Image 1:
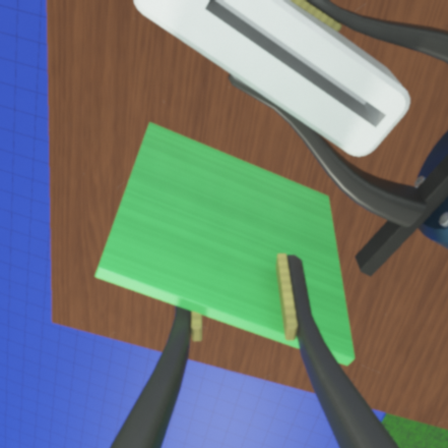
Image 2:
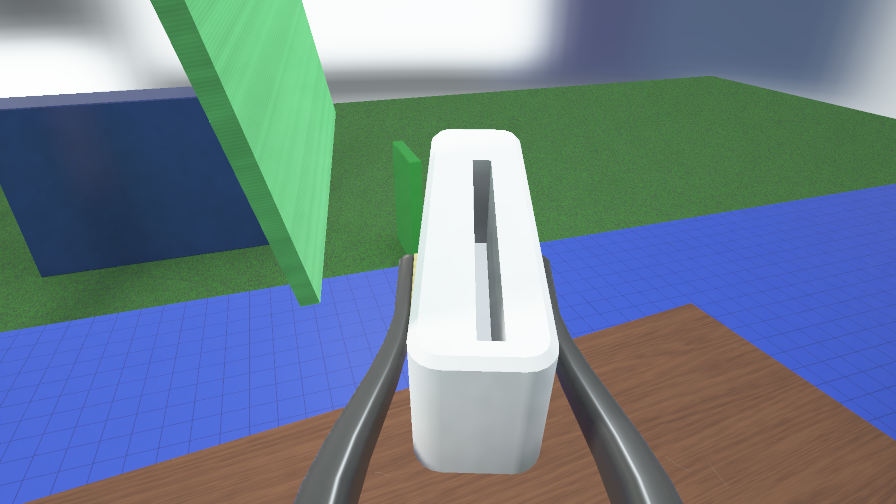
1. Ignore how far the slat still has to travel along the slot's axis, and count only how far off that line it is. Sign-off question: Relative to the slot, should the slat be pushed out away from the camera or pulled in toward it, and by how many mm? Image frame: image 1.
In toward the camera, 26.4 mm
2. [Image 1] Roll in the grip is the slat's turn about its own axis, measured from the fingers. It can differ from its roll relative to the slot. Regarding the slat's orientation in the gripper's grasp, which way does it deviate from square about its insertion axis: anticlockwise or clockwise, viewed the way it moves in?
Clockwise
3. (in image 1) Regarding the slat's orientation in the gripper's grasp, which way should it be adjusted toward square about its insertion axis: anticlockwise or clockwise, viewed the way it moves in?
Anticlockwise
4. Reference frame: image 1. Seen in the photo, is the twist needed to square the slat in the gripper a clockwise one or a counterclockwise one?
It's a counterclockwise twist.
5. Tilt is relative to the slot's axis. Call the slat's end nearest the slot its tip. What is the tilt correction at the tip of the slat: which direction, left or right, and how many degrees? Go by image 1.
Right, 2°
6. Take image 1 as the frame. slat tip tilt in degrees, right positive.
-2
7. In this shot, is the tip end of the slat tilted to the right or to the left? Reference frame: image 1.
It's tilted to the left.
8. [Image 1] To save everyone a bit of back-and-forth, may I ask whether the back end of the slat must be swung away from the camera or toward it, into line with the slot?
Toward
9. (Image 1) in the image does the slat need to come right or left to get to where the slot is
right
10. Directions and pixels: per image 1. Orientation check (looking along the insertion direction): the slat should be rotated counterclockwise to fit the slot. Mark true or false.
False
